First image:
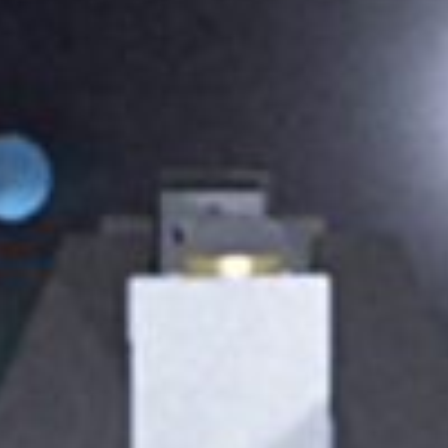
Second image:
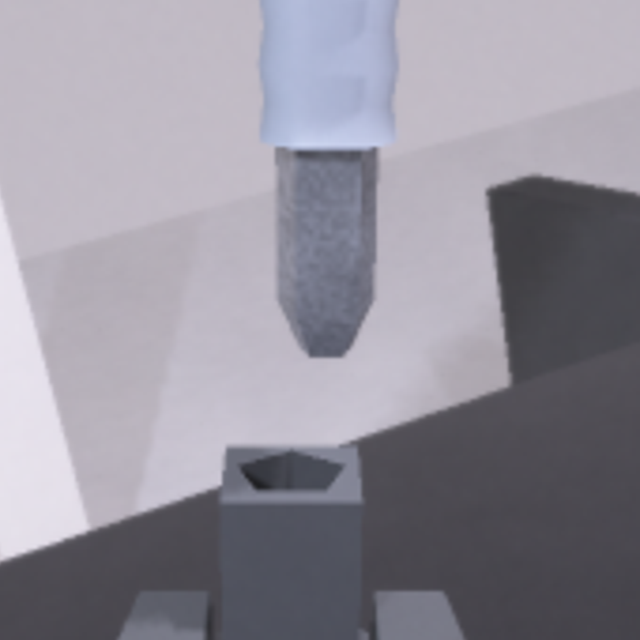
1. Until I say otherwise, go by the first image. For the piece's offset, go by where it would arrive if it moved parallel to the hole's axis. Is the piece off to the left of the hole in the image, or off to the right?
It's off to the right.

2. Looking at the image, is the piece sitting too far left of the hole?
No

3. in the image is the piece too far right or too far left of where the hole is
too far right
